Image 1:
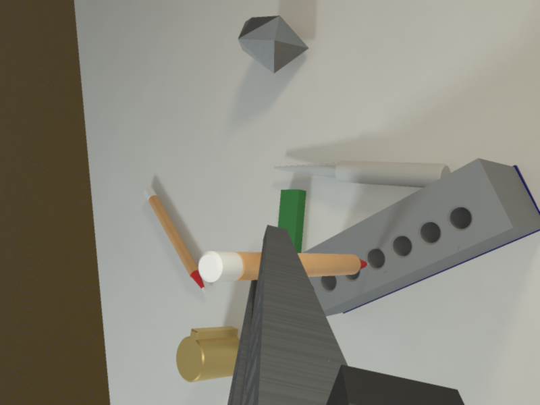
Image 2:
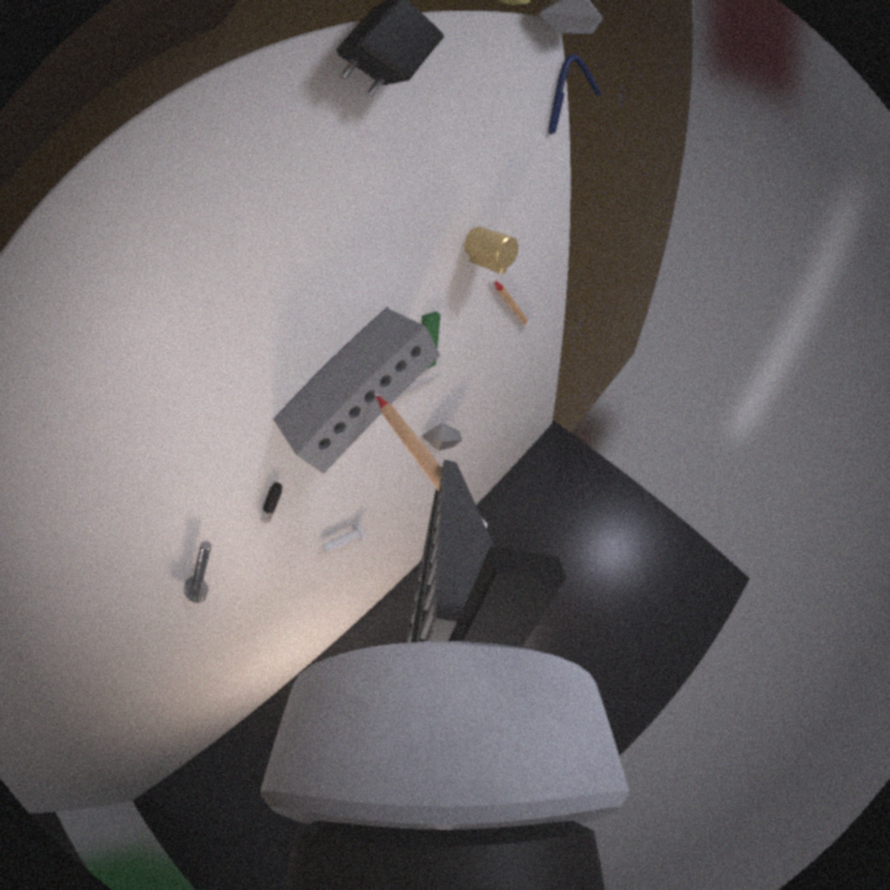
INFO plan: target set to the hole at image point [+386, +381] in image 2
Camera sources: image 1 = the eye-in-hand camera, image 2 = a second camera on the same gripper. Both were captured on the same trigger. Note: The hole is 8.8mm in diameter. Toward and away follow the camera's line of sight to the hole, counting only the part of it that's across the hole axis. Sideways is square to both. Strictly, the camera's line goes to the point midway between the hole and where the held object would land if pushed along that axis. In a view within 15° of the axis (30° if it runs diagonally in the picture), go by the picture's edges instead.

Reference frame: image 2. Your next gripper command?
Tilt the held pen's tail end 8.9° up in the image, pivoting on its leading end. Move the held pen 10.2 mm up in the image and 2.8 mm away from the camera. Then slide it straight in.
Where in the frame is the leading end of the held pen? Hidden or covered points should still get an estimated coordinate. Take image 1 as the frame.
(368, 264)
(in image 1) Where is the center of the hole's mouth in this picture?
(350, 270)
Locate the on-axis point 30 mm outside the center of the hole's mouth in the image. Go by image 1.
(311, 275)
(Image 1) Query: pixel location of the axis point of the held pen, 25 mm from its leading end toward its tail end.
(345, 264)
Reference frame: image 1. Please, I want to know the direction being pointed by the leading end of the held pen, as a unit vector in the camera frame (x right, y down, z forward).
[0.54, 0.09, 0.84]
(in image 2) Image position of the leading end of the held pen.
(374, 392)
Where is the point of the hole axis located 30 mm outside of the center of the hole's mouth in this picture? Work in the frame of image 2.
(414, 402)
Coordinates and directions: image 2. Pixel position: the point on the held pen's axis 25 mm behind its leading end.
(391, 415)
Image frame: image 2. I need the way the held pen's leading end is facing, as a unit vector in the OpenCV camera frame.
[-0.54, -0.64, 0.55]
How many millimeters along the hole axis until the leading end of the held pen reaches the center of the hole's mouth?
1.1 mm
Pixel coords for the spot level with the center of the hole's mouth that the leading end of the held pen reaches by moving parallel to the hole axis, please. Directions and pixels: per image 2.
(373, 392)
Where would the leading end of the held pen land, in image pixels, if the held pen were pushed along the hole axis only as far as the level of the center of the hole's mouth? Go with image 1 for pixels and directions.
(369, 263)
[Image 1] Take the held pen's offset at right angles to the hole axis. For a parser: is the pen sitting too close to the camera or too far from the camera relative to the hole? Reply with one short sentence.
It is too close to the camera.
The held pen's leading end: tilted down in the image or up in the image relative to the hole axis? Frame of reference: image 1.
down
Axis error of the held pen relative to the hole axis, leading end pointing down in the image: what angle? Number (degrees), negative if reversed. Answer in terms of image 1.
2.2
